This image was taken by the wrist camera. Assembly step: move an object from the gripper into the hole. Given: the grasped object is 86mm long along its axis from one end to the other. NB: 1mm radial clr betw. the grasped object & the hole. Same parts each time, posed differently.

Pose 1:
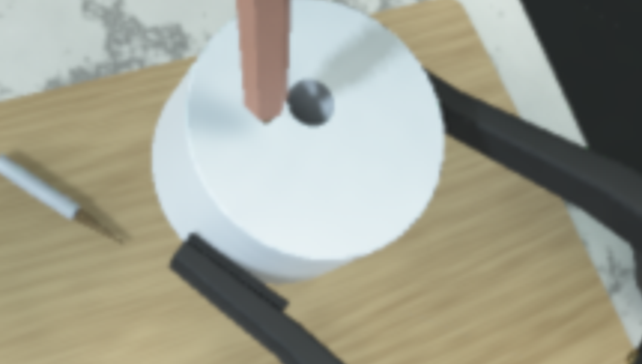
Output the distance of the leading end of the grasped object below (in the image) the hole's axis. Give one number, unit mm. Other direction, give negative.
7.0
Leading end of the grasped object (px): x=266, y=123
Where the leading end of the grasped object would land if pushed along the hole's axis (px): x=258, y=131

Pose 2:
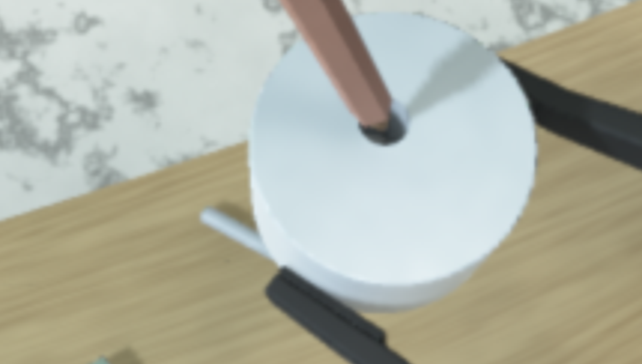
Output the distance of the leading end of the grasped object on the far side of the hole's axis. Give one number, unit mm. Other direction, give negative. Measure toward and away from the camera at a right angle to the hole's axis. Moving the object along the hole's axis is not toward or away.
-2.3
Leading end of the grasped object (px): x=385, y=129
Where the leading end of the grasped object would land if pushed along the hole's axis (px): x=384, y=132
